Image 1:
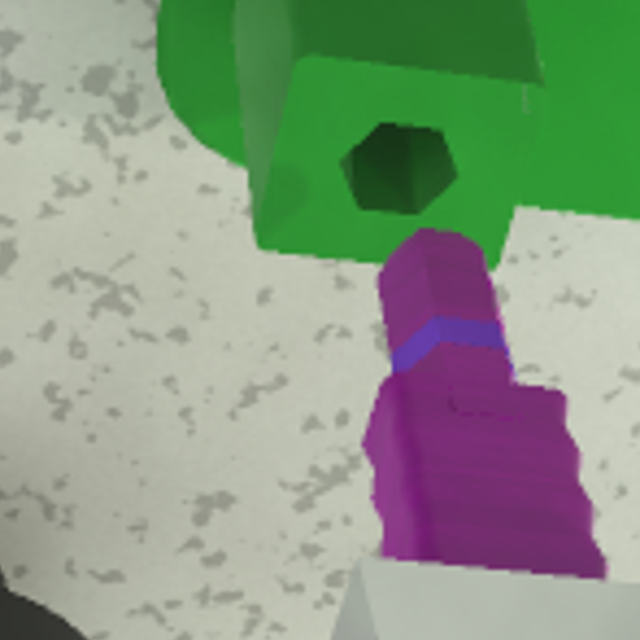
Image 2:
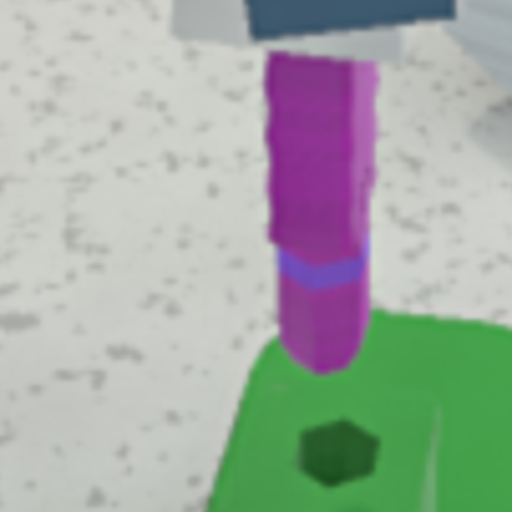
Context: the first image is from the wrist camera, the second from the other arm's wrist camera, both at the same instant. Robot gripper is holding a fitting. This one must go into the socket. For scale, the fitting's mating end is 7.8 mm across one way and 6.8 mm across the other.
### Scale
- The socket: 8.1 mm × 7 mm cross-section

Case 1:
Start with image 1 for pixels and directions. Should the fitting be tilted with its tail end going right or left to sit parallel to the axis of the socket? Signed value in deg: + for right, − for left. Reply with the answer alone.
-1
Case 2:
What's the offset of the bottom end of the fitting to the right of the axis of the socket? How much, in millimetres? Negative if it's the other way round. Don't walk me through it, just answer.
1.0
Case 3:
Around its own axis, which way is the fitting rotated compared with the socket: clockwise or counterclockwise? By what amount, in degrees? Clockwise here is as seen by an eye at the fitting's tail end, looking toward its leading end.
2° clockwise
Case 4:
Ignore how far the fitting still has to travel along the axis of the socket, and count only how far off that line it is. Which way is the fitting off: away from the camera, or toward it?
toward
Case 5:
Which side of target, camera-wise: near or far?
Near.
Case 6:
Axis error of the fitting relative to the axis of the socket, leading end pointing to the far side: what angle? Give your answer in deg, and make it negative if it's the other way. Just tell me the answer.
-1
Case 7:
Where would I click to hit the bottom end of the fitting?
(430, 256)
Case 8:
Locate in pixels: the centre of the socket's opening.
(399, 169)
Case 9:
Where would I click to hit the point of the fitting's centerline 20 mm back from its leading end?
(475, 473)
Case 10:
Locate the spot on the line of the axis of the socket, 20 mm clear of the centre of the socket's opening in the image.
(432, 366)
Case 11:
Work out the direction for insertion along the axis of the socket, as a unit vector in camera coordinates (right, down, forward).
[-0.11, -0.67, 0.74]
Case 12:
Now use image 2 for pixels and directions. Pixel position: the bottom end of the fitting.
(324, 355)
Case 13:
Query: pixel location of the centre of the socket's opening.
(336, 452)
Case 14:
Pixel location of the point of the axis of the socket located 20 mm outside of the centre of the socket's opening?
(333, 274)
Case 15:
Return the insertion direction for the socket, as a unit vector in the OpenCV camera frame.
[-0.03, 0.85, 0.53]
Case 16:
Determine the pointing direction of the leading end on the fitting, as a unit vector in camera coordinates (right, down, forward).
[-0.04, 0.86, 0.51]
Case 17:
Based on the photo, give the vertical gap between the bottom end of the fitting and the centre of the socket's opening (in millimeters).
10.5
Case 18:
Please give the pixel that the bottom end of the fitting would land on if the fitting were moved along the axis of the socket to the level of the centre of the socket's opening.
(326, 444)
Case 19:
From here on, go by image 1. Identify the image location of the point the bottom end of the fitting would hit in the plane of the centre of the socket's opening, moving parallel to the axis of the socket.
(413, 157)
